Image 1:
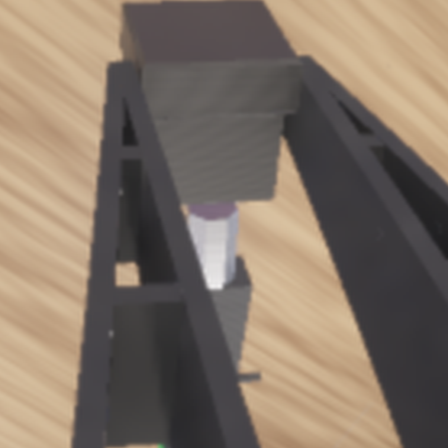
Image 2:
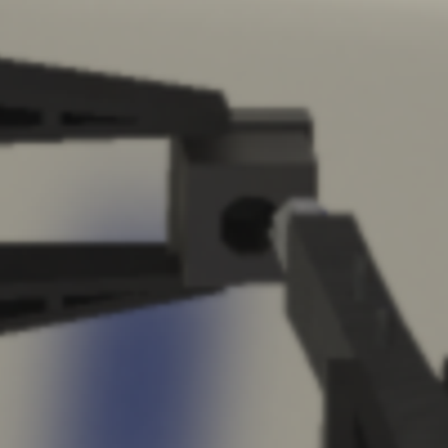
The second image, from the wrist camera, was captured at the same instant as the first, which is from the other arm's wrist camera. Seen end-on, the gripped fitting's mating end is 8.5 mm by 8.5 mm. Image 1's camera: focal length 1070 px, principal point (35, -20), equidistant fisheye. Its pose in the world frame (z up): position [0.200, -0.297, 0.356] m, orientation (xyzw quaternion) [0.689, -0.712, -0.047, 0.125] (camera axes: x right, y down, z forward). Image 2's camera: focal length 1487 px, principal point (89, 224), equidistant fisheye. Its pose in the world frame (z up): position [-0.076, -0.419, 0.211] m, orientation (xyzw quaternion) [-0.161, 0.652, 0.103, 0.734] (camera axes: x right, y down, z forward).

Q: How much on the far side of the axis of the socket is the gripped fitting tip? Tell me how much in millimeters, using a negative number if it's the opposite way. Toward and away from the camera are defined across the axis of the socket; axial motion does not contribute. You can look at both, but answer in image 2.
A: -2
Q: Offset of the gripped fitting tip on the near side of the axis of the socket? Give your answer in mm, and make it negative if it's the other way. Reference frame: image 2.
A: 2
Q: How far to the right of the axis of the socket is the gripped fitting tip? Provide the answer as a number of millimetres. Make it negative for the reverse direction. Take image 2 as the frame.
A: 7
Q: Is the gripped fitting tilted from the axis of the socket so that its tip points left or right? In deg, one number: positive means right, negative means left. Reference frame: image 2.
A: -1.8
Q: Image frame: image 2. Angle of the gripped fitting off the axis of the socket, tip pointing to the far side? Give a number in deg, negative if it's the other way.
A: 1.5
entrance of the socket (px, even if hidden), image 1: (197, 170)
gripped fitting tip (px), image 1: (212, 205)
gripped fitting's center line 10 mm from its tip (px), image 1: (209, 253)
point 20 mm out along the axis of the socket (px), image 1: (188, 273)
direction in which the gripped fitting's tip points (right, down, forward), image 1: [-0.04, -0.92, -0.39]
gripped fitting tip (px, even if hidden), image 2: (301, 226)
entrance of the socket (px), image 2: (251, 226)
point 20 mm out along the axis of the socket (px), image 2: (267, 280)
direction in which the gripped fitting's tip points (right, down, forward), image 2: [-0.03, -0.34, 0.94]
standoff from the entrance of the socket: 11 mm
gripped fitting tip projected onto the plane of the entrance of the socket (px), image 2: (290, 199)
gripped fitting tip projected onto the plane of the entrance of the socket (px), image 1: (217, 149)
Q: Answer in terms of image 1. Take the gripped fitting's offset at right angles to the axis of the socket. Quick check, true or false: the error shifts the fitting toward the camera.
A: False
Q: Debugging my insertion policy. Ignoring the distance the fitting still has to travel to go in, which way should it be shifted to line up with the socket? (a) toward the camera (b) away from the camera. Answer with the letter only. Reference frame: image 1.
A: a
